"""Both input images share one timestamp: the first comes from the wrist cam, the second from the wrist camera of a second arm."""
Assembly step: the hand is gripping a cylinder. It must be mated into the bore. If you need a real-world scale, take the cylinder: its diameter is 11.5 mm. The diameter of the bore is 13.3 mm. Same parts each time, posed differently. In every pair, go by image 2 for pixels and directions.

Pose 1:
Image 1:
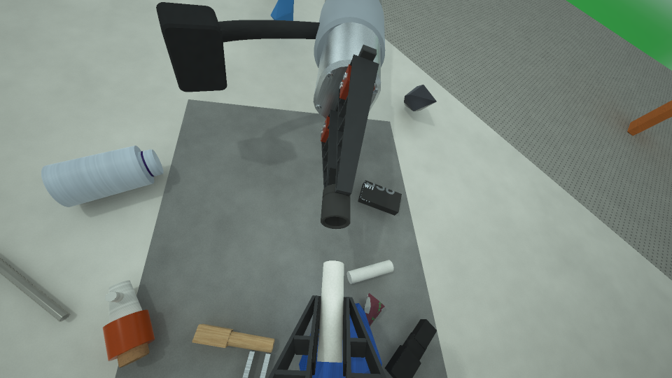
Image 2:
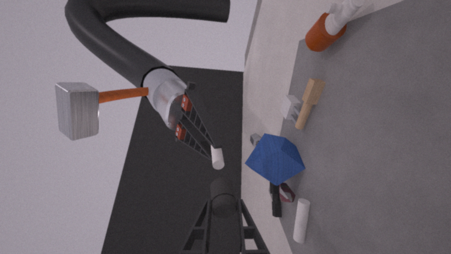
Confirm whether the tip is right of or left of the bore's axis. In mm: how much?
0 mm
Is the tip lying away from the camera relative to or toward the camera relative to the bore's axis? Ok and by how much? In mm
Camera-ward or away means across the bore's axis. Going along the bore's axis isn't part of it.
0 mm
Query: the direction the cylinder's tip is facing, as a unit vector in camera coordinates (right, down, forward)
[0.13, 0.47, -0.88]

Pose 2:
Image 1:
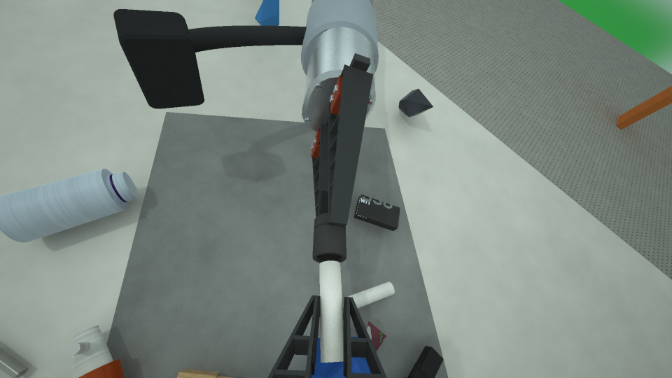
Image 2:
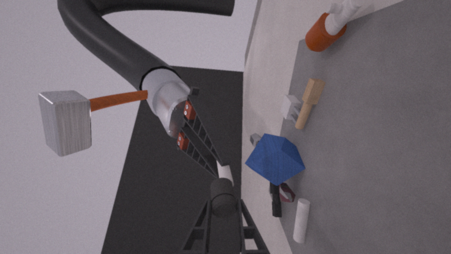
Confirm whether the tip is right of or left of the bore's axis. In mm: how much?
Right, 5 mm
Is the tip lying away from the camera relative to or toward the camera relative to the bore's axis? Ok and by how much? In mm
Away, 2 mm
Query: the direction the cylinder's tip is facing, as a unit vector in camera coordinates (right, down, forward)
[0.14, 0.42, -0.89]
